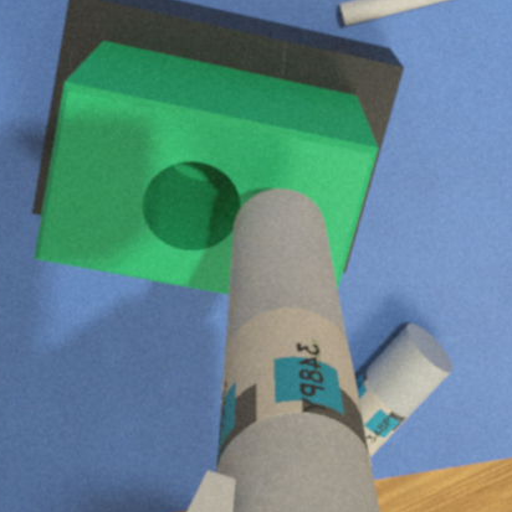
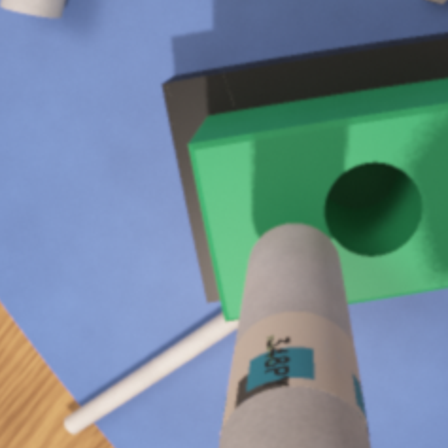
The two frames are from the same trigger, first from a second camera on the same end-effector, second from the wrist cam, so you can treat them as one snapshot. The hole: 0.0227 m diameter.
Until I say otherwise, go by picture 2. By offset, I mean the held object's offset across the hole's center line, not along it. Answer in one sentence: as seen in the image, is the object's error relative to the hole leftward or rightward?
Its error is leftward.
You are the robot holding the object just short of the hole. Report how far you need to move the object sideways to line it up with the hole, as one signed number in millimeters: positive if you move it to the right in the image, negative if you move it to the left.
+19.5 mm
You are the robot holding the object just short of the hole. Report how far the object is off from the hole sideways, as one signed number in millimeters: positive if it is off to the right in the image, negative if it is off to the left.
-19.5 mm
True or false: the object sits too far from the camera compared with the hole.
True
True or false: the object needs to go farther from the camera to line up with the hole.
False
